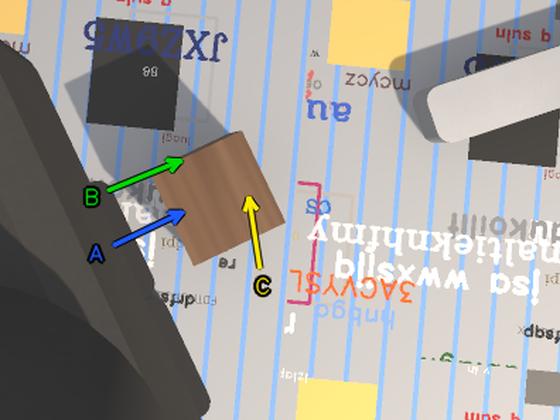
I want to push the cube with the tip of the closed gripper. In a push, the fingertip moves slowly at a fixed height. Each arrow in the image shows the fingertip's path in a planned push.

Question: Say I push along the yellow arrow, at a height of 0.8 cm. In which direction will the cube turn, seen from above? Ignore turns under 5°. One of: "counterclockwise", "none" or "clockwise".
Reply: counterclockwise
